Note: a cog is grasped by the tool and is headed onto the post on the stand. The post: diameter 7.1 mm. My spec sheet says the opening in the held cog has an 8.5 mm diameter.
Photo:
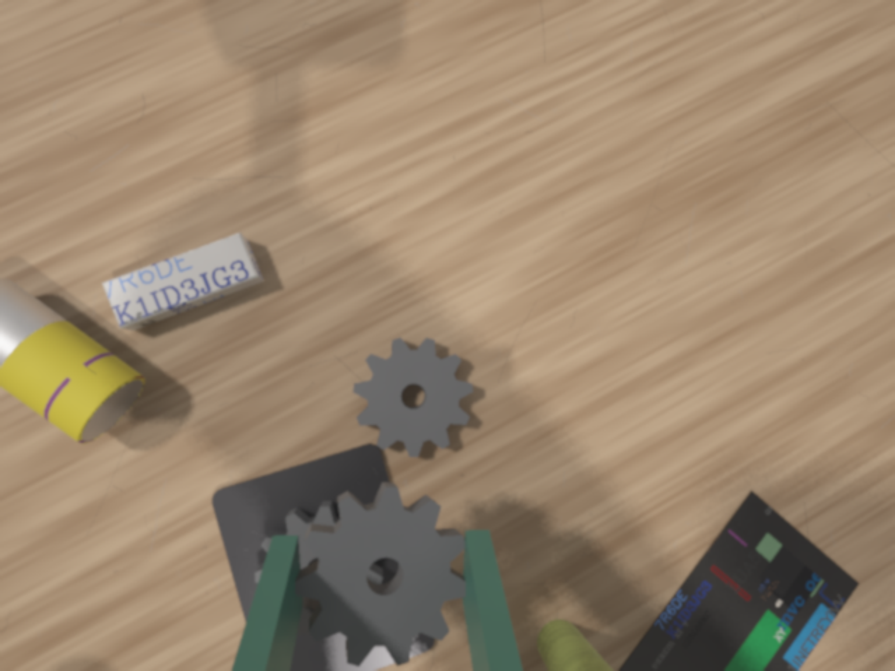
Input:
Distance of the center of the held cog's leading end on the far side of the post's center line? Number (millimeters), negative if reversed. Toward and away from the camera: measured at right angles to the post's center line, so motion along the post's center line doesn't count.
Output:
-18.6

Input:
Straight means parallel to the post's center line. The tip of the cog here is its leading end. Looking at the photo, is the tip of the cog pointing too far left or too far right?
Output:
It's pointing too far left.

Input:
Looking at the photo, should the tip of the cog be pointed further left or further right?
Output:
It should be pointed further right.

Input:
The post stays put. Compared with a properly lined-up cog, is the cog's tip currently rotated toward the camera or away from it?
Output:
The tip is rotated 4° away from the camera.

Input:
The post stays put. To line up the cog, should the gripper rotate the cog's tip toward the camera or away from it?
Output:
Rotate the tip 4° toward the camera.
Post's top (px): [304, 620]
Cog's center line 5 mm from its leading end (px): [383, 572]
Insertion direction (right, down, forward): [-0.11, 0.05, 0.99]
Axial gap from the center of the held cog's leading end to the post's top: 9.1 mm
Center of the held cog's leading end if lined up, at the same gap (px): [299, 636]
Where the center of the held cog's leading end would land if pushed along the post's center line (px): [381, 555]
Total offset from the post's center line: 25.0 mm
